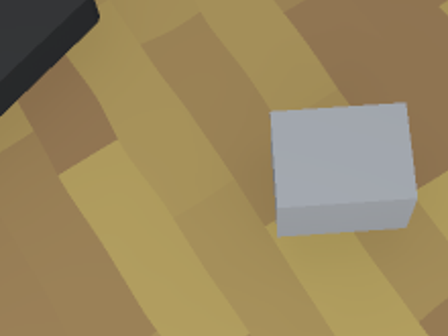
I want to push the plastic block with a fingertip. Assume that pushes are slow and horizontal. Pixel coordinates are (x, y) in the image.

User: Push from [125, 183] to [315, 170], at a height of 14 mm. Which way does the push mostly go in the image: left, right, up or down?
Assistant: right

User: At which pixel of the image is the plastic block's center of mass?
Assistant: [340, 171]

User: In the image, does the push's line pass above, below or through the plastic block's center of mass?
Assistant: Through it

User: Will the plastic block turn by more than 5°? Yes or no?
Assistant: No
